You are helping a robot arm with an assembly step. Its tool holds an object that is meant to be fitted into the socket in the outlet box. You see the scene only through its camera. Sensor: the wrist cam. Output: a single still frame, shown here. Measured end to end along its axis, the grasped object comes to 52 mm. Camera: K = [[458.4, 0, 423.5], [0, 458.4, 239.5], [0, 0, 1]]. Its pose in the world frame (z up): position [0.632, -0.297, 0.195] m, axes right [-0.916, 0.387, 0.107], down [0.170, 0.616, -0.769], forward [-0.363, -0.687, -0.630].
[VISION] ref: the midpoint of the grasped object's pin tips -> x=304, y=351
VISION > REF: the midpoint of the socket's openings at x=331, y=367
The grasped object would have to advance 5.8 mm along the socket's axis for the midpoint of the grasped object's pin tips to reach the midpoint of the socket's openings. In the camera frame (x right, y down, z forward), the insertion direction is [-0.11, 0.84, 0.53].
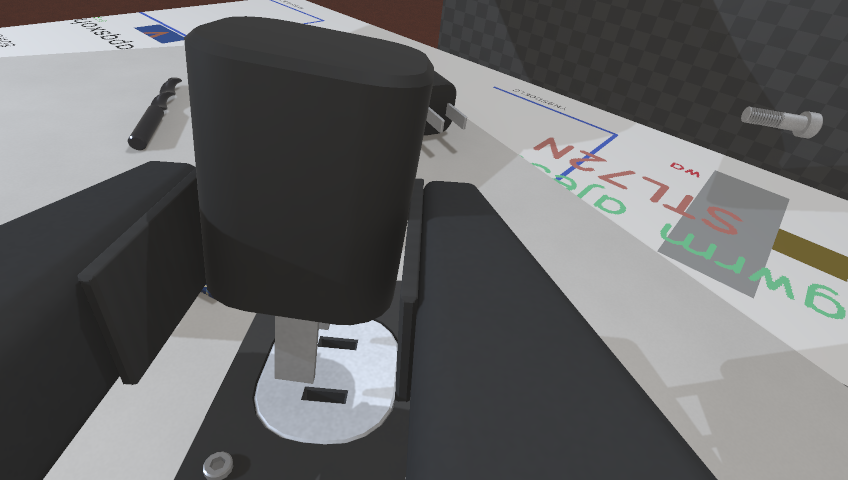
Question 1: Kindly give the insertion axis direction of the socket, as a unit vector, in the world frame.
[0.05, 0.11, -0.99]
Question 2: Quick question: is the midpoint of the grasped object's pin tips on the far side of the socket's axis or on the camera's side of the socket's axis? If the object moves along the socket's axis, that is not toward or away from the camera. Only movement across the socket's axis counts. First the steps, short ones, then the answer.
Tip at x=304, y=351, socket at x=331, y=367
Gap along the axis ≈ 5.8 mm
Pushed straight in, it lands at x=305, y=373
Its miss has a component of 4.0 px towards the camera
Scale that way ≈ 4.16 px/mm
Offset = 4.0 / 4.16 = 1.0 mm
So: camera's side
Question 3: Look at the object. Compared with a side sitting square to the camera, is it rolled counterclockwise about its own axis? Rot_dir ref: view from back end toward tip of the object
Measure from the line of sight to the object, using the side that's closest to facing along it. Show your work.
Across its tip, its midline runs from x=286, y=348 to x=322, y=353
Square to the camera, that would run from x=285, y=351 to x=322, y=351
So it's rolled about 11° clockwise
So: no
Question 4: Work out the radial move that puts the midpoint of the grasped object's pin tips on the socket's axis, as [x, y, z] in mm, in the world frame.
[-5.0, 0.1, -0.2]
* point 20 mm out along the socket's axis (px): x=332, y=283
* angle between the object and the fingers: 91°
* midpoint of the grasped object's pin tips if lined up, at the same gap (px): x=332, y=345
